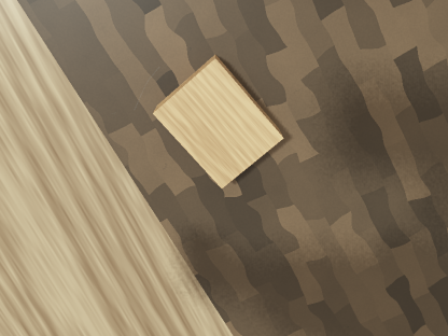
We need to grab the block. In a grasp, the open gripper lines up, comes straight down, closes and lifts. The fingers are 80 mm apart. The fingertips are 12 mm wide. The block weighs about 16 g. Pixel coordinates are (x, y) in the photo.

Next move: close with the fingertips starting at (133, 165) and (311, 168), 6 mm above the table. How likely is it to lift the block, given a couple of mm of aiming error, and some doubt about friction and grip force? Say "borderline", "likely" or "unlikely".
unlikely
